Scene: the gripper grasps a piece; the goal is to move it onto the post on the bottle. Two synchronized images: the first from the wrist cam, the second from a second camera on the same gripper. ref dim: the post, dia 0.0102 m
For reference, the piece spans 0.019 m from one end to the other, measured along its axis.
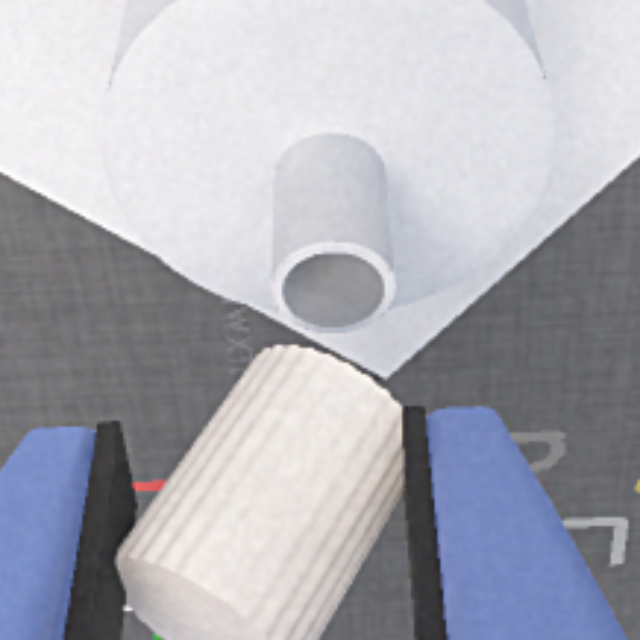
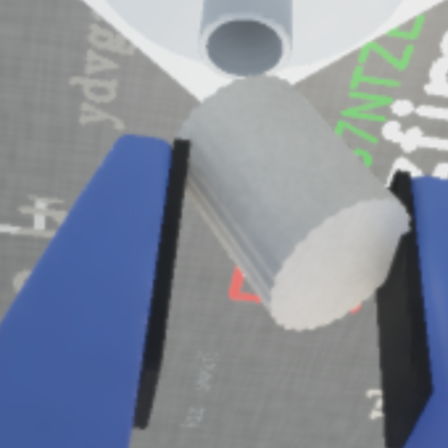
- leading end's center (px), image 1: (336, 411)
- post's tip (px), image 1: (333, 290)
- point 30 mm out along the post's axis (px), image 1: (341, 610)
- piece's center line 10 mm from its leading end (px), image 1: (266, 520)
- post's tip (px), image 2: (244, 48)
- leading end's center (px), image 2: (238, 134)
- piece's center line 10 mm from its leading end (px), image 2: (290, 200)
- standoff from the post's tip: 12.9 mm
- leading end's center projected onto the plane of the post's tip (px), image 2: (245, 46)
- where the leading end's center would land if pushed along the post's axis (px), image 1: (333, 293)
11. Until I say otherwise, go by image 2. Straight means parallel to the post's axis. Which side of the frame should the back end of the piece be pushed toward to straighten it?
Left
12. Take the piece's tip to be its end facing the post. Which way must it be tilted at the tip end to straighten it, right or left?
right
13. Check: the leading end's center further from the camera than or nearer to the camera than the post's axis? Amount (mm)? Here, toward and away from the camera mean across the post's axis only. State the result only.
0.3 mm nearer
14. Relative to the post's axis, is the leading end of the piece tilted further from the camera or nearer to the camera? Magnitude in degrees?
6 degrees further
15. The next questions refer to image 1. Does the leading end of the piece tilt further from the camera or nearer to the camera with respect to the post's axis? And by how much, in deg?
10 degrees nearer
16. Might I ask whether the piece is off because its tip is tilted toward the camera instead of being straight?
Yes
